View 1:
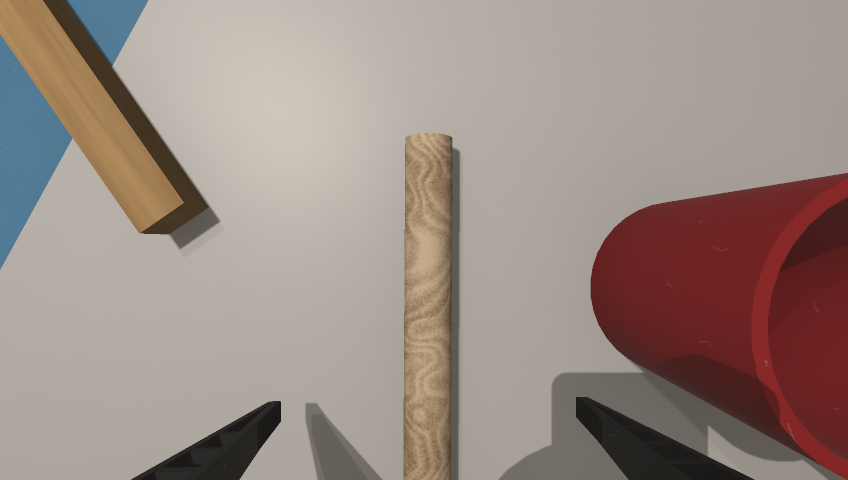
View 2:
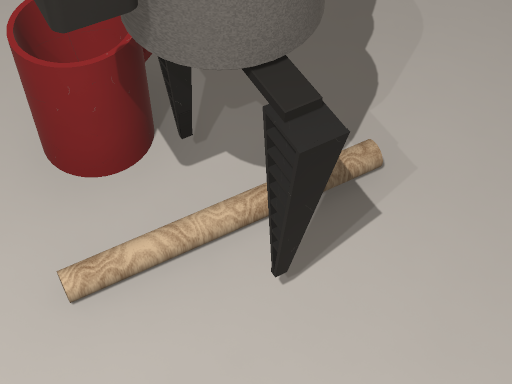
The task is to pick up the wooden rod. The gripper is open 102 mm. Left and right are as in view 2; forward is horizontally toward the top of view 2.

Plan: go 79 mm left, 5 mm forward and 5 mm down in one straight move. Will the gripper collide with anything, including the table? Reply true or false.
true
